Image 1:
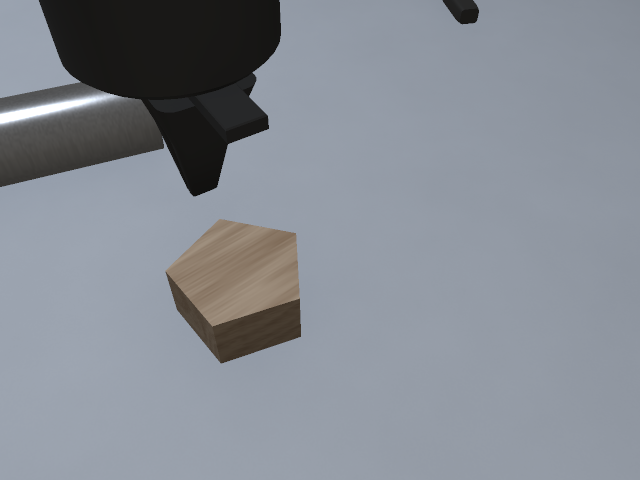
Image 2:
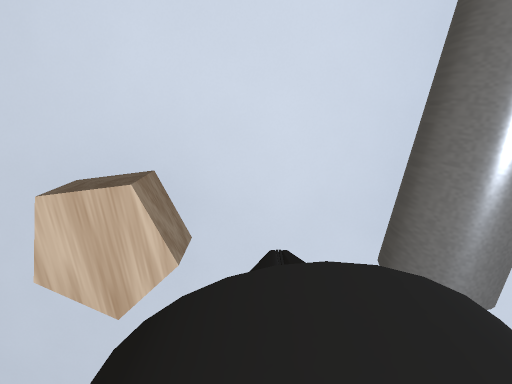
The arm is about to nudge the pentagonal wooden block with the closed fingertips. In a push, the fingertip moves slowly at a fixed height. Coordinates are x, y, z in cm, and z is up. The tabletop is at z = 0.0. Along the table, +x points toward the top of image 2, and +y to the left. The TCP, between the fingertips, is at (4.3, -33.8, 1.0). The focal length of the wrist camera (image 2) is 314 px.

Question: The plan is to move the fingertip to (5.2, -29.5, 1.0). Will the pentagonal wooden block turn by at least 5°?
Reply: No.

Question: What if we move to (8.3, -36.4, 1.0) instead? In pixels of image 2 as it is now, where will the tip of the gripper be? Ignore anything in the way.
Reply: (349, 164)

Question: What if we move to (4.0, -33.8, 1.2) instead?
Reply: (278, 271)
